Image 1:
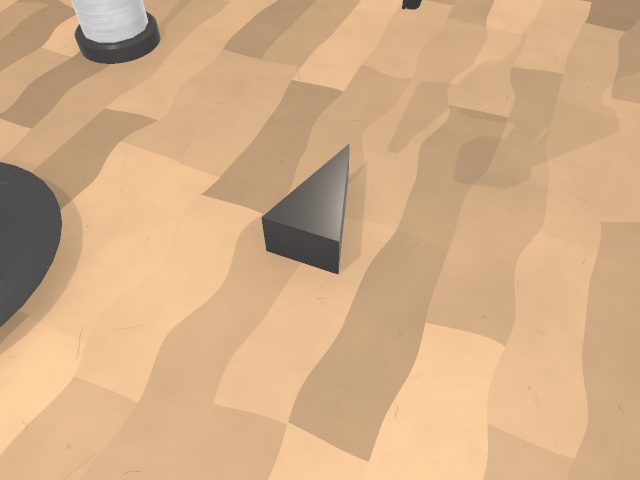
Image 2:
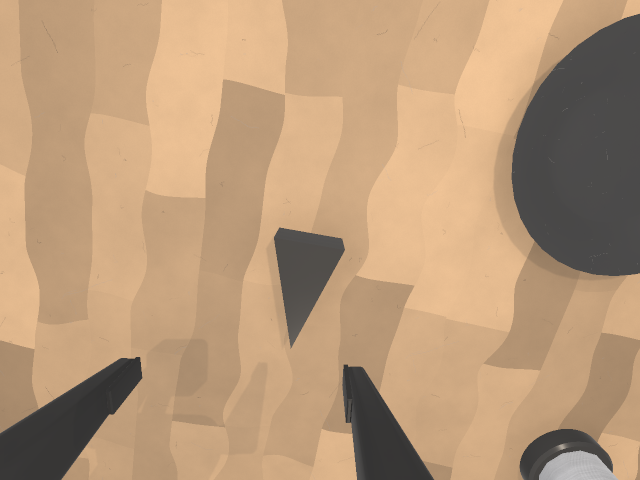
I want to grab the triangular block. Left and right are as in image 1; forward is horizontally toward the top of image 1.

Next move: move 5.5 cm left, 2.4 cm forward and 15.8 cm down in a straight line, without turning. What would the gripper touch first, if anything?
Nothing
